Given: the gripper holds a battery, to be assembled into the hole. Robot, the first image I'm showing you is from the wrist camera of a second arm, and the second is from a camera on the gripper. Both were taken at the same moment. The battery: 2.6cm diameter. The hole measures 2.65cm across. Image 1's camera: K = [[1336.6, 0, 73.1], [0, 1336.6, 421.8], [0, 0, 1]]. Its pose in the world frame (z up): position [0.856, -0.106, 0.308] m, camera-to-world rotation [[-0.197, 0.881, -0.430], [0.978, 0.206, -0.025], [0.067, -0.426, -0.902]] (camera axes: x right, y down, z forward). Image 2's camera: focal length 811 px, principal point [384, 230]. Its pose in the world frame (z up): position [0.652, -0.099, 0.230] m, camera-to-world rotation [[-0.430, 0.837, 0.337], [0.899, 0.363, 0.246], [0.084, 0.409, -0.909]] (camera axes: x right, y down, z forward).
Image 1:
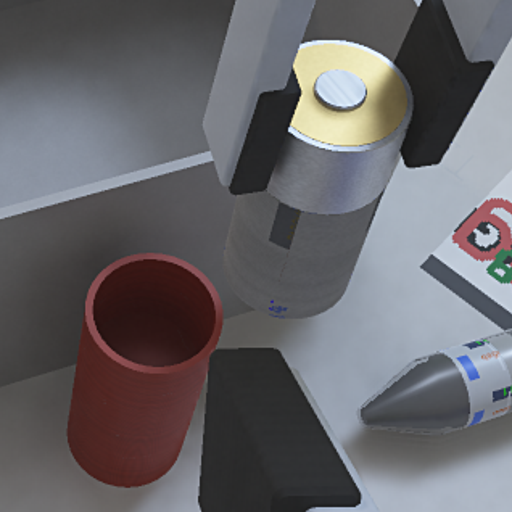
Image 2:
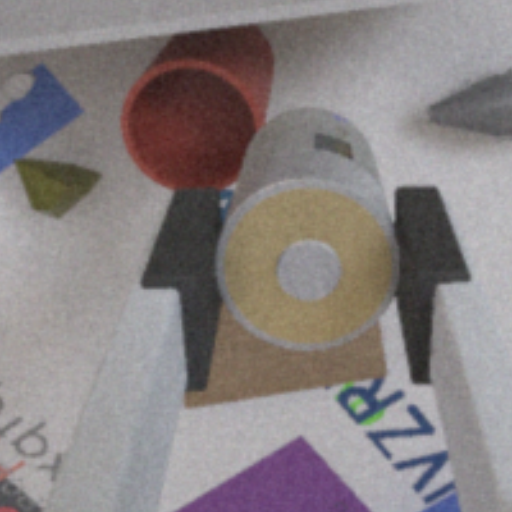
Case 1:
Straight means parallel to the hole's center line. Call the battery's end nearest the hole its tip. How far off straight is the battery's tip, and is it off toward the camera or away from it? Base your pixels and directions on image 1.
4°, toward the camera
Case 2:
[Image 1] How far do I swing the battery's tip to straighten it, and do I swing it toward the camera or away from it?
4°, away from the camera
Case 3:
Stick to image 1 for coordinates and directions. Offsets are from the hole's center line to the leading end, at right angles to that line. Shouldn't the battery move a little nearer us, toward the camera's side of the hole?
Yes
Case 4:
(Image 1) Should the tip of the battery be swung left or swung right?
It should be swung left.
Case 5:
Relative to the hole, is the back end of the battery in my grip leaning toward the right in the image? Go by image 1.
No
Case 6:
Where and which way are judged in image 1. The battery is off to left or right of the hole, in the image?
Right
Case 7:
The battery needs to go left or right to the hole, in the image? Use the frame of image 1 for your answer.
Left
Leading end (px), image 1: [285, 267]
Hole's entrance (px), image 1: [154, 312]
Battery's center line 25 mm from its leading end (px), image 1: [310, 187]
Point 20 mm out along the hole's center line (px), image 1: [166, 261]
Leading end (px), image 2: [310, 172]
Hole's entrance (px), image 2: [192, 129]
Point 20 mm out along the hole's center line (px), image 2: [178, 160]
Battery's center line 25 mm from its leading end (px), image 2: [309, 212]
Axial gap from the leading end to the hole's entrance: 1.67 cm
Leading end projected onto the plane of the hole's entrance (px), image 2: [310, 145]
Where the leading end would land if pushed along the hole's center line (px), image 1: [269, 308]
